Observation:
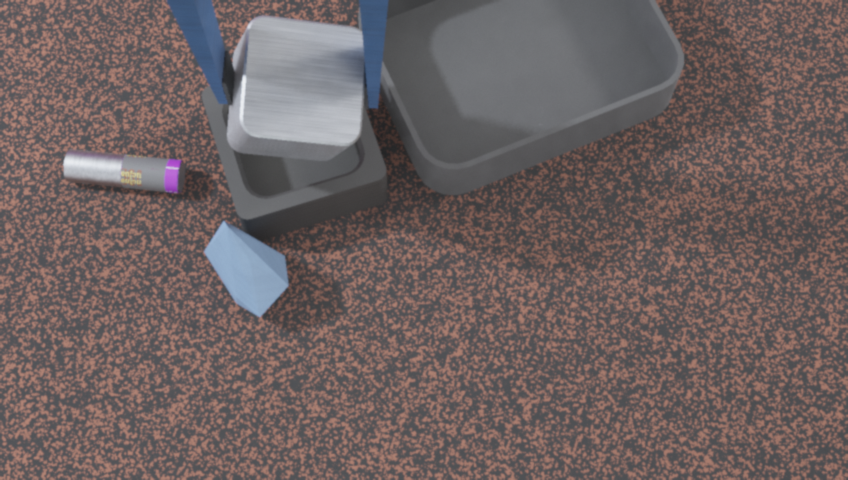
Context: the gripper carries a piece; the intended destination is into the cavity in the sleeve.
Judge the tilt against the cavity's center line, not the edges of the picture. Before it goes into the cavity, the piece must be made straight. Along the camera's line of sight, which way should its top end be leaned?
Away from the camera
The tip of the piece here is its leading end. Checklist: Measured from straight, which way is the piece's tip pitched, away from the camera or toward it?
The tip is pitched 19.4° away from the camera.
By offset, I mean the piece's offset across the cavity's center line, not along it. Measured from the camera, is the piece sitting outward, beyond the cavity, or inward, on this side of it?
Outward
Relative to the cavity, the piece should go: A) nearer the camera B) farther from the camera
A
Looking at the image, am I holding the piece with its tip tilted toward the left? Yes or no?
Yes
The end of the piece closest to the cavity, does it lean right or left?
It leans left.
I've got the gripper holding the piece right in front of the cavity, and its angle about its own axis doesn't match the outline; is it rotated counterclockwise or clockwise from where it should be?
It's rotated 20.1° clockwise from where it should be.
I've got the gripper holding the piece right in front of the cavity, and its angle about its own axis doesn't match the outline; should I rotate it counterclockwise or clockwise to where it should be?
Rotate it 20.1° counterclockwise.
